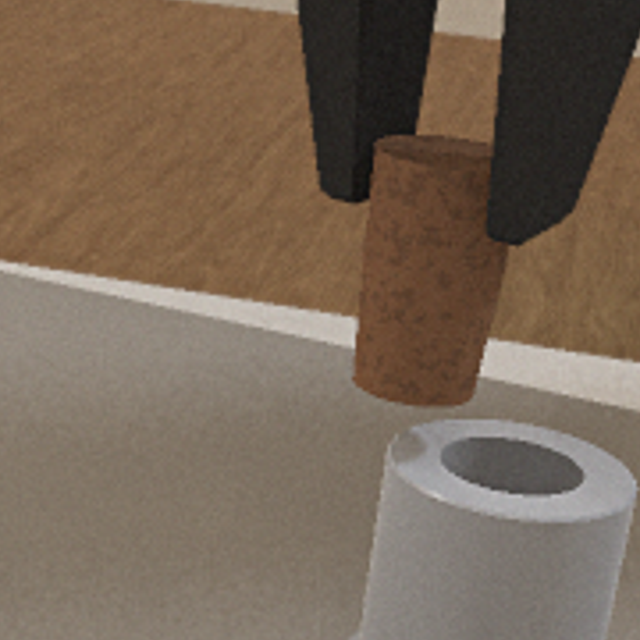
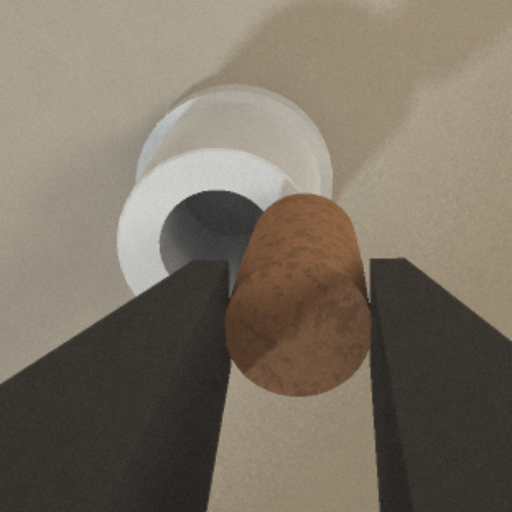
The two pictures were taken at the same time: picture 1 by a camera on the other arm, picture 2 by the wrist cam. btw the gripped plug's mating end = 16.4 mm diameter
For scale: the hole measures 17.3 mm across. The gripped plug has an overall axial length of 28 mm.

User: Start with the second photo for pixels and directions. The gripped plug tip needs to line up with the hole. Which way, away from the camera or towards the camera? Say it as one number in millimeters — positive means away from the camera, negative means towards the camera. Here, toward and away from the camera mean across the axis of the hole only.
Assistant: 5.4
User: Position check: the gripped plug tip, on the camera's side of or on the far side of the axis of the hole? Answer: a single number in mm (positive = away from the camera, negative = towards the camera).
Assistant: -5.4
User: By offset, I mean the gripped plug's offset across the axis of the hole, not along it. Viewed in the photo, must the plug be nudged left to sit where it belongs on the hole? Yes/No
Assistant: Yes
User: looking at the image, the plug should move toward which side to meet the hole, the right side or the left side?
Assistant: the left side
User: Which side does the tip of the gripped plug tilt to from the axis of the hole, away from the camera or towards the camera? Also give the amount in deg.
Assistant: 1 deg towards
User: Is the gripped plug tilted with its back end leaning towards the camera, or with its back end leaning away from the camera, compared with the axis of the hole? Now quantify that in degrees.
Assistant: 1 deg away
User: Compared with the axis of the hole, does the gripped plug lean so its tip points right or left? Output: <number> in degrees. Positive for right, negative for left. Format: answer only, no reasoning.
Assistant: 0
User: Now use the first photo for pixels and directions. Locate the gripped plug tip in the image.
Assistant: (412, 385)
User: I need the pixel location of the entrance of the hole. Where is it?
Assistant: (511, 465)
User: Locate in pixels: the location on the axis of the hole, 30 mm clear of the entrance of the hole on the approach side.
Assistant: (556, 221)
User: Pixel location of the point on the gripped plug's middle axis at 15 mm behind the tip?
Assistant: (433, 265)
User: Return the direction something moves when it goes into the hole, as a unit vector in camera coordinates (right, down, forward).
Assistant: [-0.08, 0.90, 0.43]
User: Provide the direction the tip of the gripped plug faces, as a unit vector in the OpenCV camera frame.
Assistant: [-0.09, 0.90, 0.42]
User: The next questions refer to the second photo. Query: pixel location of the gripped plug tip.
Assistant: (304, 242)
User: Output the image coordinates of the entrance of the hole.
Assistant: (217, 245)
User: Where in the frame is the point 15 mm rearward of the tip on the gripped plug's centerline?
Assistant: (301, 284)
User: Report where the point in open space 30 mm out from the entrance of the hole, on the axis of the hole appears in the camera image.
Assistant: (194, 331)
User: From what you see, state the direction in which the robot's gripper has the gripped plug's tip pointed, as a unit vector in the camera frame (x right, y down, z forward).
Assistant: [-0.02, -0.26, 0.97]
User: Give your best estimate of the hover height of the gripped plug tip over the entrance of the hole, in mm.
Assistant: 7.3
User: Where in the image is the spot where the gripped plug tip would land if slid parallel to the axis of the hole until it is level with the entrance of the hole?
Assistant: (305, 225)
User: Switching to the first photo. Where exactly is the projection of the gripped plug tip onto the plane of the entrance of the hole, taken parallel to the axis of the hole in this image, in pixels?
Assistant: (404, 441)
